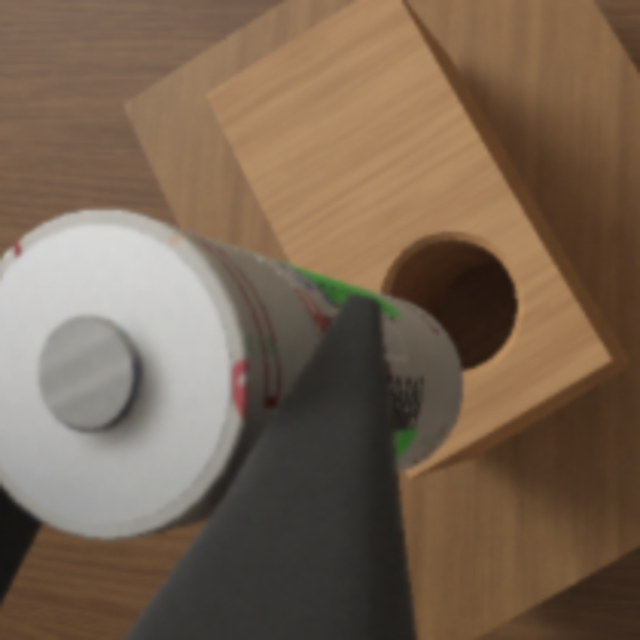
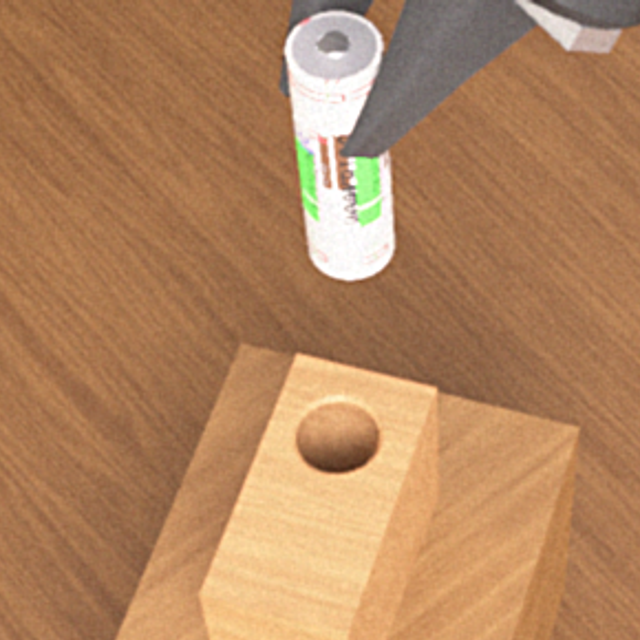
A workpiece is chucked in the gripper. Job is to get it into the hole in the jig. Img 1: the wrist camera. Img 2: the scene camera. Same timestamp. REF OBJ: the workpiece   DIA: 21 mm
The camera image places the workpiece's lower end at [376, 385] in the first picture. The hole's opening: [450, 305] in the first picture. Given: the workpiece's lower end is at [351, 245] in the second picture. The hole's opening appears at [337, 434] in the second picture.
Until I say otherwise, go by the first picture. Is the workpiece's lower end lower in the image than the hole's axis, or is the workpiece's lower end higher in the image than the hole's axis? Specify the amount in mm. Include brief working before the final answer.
Tip at [376, 385], hole at [450, 305]
Gap along the axis ≈ 66.7 mm
Pushed straight in, it lands at [480, 385]
Its miss has a component of 79.5 px toward the bottom of the picture
Scale that way ≈ 5.86 px/mm
Offset = 79.5 / 5.86 = 13.6 mm
Answer: 13.6 mm lower
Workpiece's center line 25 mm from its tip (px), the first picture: [310, 383]
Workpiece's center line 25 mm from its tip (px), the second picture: [345, 180]
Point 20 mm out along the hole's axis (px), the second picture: [333, 394]
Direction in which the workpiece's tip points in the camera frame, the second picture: [0.02, 0.49, 0.87]
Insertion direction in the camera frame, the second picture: [0.01, 0.49, 0.87]
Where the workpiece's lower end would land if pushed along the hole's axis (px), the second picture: [362, 394]

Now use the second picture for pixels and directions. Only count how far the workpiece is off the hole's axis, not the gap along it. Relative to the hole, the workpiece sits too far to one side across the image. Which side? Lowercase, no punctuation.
right

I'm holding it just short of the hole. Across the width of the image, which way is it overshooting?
To the right.
